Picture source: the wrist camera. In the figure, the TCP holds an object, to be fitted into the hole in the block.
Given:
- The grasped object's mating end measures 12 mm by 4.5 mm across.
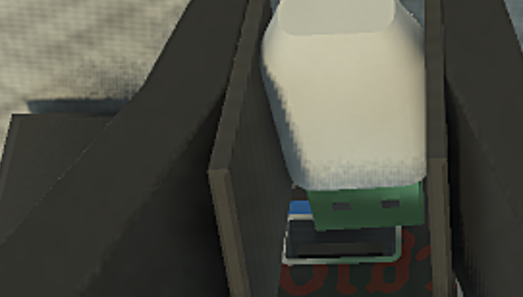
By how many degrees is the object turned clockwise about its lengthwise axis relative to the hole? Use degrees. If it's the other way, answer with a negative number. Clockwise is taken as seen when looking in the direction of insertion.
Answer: 0

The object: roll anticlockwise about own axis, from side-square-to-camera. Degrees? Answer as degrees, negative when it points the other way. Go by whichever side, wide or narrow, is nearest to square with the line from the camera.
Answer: -9

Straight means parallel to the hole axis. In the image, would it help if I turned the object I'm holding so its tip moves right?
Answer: No

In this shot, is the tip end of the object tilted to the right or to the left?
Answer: It's tilted to the right.

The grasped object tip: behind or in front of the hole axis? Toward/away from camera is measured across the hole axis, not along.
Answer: behind

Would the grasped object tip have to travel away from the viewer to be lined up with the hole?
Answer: no

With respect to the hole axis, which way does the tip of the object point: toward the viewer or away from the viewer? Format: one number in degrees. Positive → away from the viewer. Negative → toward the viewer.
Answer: 0
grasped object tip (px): [370, 210]
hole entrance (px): [341, 238]
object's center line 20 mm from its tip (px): [354, 117]
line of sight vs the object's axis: 27 degrees
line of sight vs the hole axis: 26 degrees
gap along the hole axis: 4 mm
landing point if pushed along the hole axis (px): [370, 227]
